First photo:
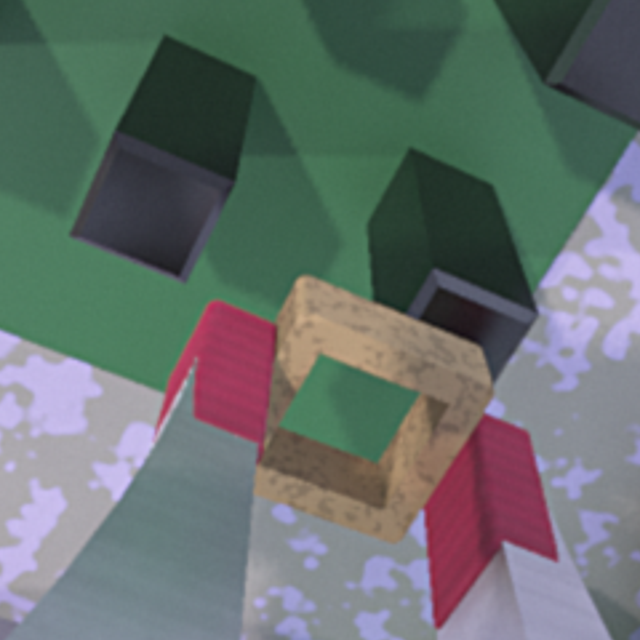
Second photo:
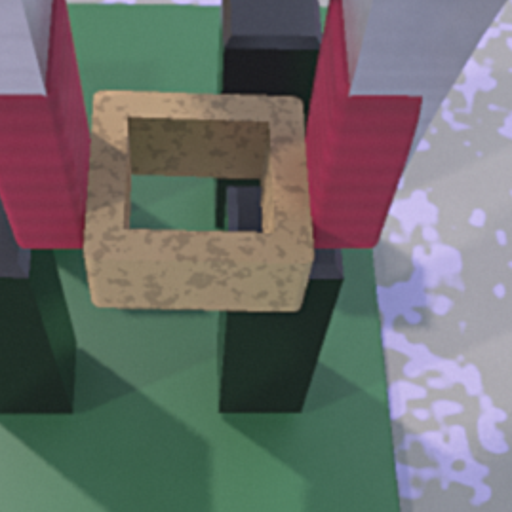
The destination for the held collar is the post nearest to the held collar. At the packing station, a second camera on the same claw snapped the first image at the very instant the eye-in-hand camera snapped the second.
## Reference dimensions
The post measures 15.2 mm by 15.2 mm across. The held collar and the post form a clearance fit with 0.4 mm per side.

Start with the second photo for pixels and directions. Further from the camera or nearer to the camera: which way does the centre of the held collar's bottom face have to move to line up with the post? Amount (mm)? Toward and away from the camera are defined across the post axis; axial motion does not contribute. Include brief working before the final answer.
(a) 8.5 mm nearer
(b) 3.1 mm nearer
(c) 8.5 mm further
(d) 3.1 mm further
The second photo: leading end at (196, 228), post at (285, 225)
The first photo: leading end at (348, 390), post at (459, 344)
Let g be the gap along the axis, d the offset away from the second photo's camera, and s the offset to the right in the second photo
s ≈ -11.2 mm
In the second photo it looks -1.9 mm out along the axis: 0.65 g + 0.75 d + 0.06 s = -1.9
In the first photo it looks 2.8 mm out along the axis: 0.55 g - 0.59 d + 0.59 s = 2.8
Solving: g = 8.0 mm, d = -8.5 mm
Final answer: c
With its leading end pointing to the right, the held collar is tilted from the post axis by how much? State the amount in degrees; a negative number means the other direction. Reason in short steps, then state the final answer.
Leading end at (196, 228)
10 mm back along its center line: (199, 162)
If it were straight, that would be at (197, 164)
The difference has a component of 1.8 px to the right
At about 9.3 px/mm, that's 1.8 / 9.3 = 0.2 mm
Its tail end leans asin(0.2 / 10) = 1° that way, so its leading end points to the left
Final answer: -1
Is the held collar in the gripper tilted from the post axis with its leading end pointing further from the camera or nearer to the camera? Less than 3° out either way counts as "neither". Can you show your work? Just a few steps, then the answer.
If it were straight, the held collar would be seen about 40° from end-on
It's seen about 42° from end-on
Its tail end leans 42 - 40 = 2° further from the camera, so its leading end points nearer to the camera
Final answer: neither
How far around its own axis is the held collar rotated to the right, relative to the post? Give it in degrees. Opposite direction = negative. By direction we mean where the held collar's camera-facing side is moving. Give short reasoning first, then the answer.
Across its leading end, its midline runs from (96, 225) to (295, 230)
Matched to the post, that would run from (96, 225) to (295, 230)
So it's rolled about 0°
Final answer: 0
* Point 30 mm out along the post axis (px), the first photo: (494, 510)
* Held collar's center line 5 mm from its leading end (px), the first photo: (351, 415)
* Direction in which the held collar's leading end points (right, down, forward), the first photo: [-0.06, -0.39, 0.92]
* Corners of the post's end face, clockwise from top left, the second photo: (236, 187), (329, 188), (336, 265), (239, 264)
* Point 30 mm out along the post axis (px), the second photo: (324, 10)
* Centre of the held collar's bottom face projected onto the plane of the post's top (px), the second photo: (196, 269)
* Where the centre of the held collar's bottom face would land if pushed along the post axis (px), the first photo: (347, 353)
